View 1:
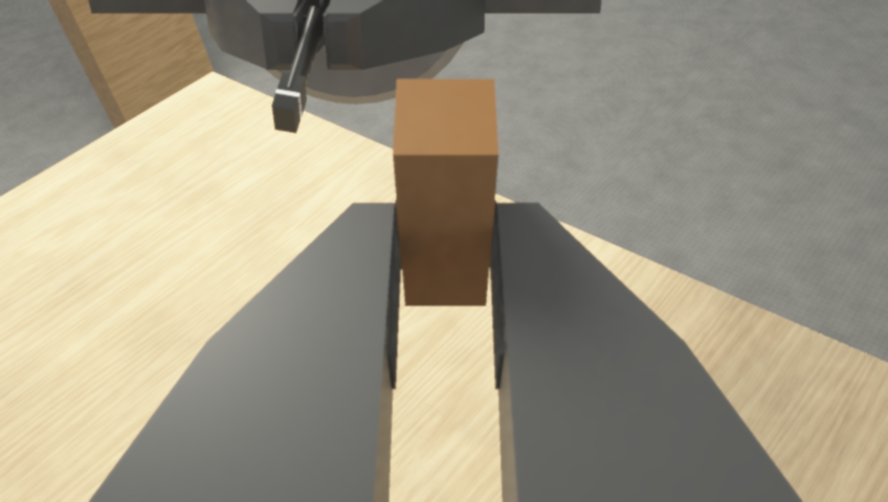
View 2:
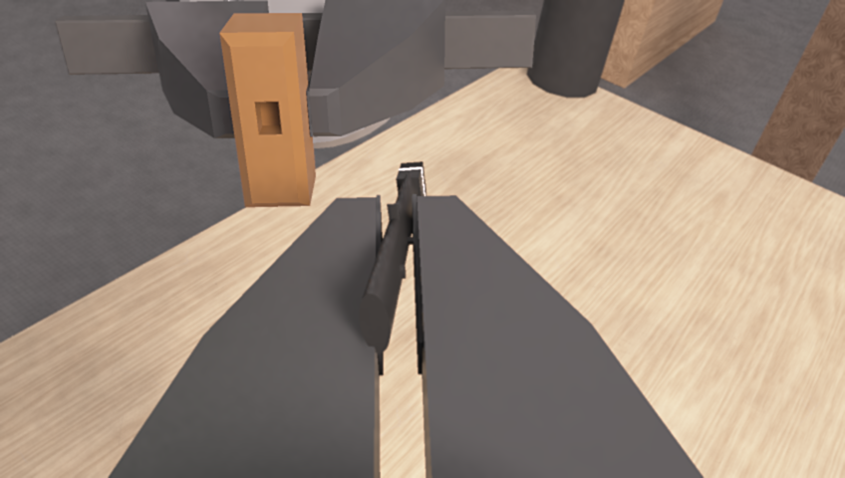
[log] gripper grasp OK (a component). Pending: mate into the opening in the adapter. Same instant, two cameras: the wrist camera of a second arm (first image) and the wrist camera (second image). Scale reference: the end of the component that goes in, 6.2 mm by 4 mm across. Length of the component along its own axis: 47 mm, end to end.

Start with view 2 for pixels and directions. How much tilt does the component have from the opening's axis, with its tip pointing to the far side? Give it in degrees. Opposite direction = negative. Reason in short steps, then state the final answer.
Tip at (414, 177)
30 mm back along its center line: (393, 256)
If it were straight, that would be at (421, 270)
The difference has a component of 8.5 px to the near side
At about 5.93 px/mm, that's 8.5 / 5.93 = 1.4 mm
Its tail end leans asin(1.4 / 30) = 3° that way, so its tip points to the far side
Answer: 3
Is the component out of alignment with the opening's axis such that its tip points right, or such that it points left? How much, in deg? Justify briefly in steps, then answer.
Tip at (414, 177)
30 mm back along its center line: (393, 256)
If it were straight, that would be at (421, 270)
The difference has a component of 30.0 px left
At about 6.96 px/mm, that's 30.0 / 6.96 = 4.3 mm
Its tail end leans asin(4.3 / 30) = 8° that way, so its tip points right
Answer: right, 8°
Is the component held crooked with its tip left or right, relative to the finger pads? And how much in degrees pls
right, 8°
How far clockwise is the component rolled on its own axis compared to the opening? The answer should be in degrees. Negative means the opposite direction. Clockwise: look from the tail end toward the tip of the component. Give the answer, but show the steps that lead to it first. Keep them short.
Across its tip, its midline runs from (403, 178) to (425, 176)
Matched to the opening, that would run from (403, 177) to (425, 178)
So it's rolled about 6° counterclockwise
Answer: -6
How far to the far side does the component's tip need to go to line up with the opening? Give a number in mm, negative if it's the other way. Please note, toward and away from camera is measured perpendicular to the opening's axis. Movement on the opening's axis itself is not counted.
-1.4
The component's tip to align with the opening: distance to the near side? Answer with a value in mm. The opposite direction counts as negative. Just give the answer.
1.4
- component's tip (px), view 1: (283, 120)
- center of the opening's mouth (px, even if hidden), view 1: (441, 149)
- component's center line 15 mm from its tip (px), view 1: (304, 58)
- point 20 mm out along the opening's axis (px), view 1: (442, 63)
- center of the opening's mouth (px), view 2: (268, 118)
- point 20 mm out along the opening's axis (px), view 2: (251, 163)
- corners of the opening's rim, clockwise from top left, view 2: (254, 102), (278, 101), (281, 134), (258, 135)
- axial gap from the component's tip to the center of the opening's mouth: 13.0 mm
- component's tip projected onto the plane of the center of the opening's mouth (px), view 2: (412, 148)
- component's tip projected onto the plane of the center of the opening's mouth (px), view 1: (273, 177)
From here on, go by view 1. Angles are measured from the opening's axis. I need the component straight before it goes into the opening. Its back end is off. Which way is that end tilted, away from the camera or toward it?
Toward the camera.
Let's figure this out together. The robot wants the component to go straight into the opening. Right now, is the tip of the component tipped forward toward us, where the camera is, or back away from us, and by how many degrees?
Back away from us, 5 degrees.
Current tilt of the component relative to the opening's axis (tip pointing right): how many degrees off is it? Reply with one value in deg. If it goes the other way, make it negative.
-7
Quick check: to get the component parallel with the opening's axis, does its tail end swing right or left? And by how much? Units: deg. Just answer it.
left, 7°
